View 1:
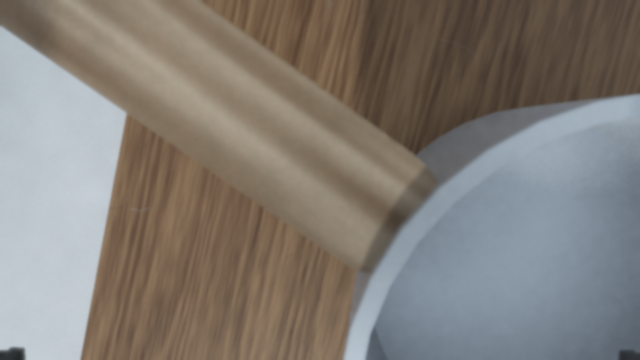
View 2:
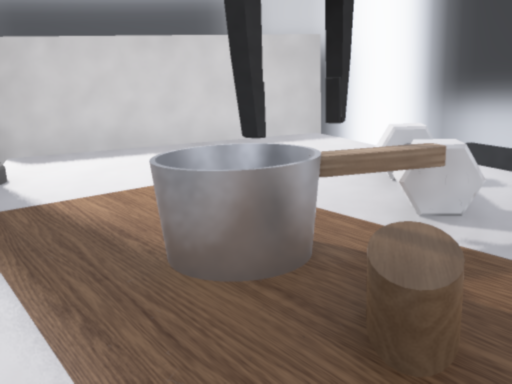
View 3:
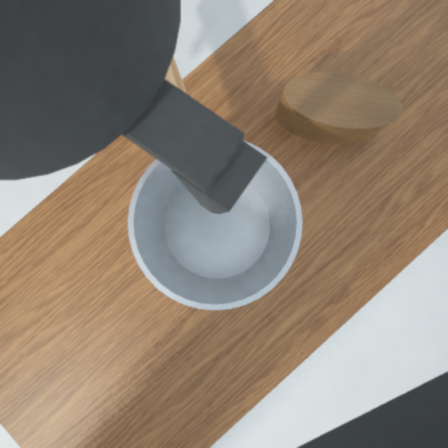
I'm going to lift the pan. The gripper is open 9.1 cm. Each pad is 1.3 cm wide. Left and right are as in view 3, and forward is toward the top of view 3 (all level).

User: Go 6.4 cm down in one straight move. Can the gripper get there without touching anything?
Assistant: Yes.
